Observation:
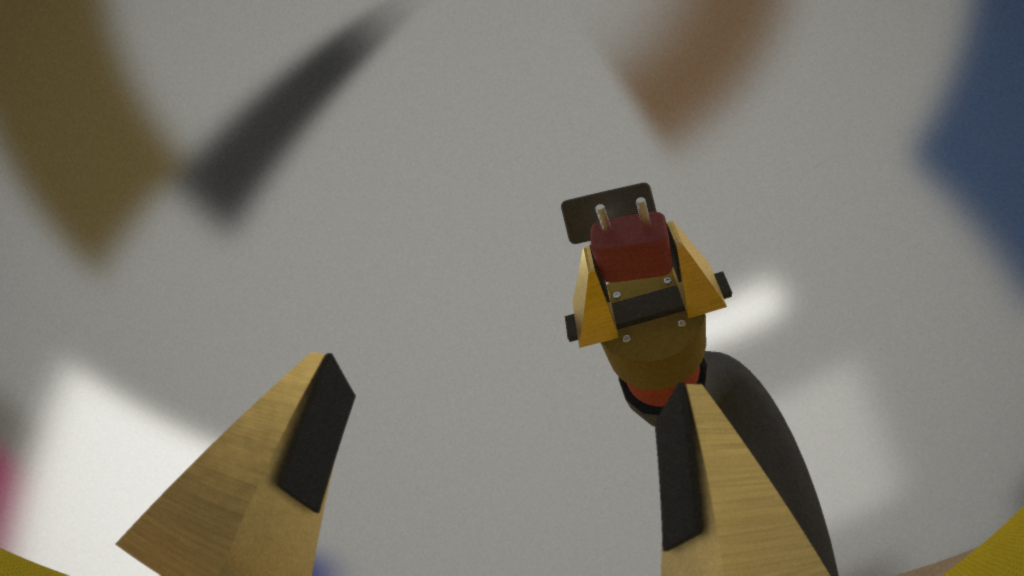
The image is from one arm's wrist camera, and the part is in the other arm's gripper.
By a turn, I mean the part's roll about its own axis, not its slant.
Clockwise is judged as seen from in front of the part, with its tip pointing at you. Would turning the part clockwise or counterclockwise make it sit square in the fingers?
Counterclockwise
